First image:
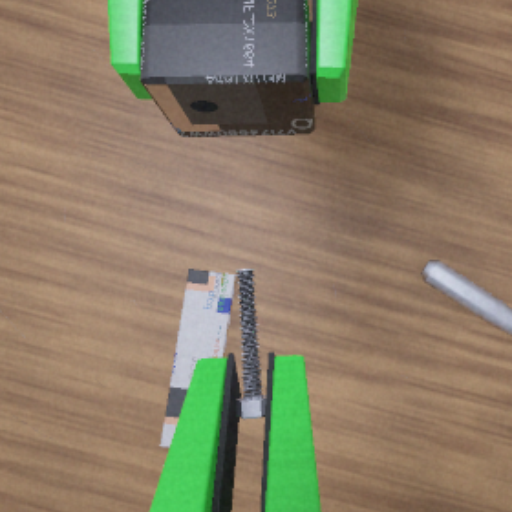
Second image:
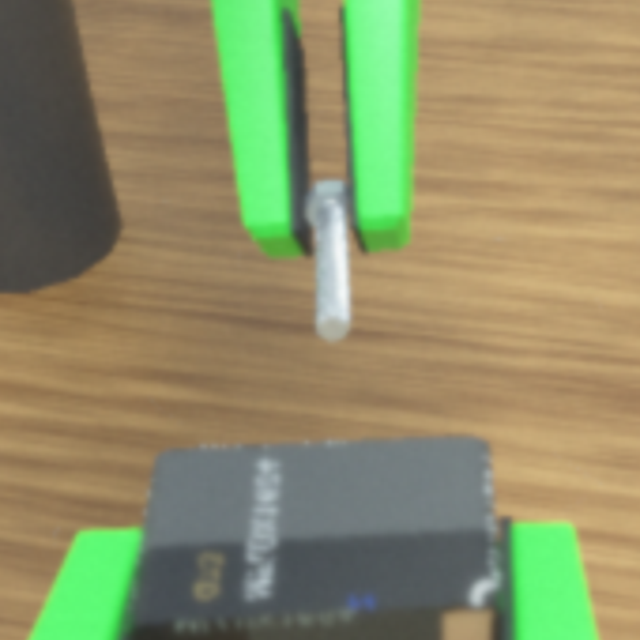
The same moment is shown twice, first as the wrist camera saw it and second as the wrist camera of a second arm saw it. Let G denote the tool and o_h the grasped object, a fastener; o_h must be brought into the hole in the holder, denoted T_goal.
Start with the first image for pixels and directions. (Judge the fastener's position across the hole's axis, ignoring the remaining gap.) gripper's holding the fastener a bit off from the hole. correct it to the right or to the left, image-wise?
to the left
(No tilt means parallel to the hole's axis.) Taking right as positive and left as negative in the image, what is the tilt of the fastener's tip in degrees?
-4°
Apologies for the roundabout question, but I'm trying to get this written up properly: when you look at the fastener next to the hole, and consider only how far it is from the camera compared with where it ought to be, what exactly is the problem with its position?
It's too far from the camera
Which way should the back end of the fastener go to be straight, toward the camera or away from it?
Toward the camera, by 7°.
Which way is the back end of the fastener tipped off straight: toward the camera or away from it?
The back end is tipped away from the camera.
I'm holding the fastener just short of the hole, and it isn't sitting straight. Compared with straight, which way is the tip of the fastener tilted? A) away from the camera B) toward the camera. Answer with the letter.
B
